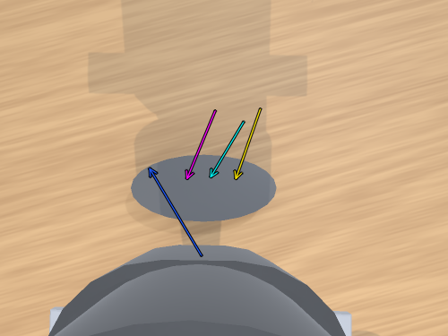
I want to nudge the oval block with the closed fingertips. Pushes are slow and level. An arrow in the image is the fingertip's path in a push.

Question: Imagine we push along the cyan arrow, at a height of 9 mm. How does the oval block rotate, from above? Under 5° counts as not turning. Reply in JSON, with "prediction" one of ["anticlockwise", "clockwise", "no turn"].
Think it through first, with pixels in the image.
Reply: The push goes from (243, 121) to (210, 176).
In the image, it goes mostly down.
The center of mass is at (203, 189).
The push's line passes through the center of mass.
Pushing down, through the center of mass, slides it with almost no turn.
Answer: {"prediction": "no turn"}
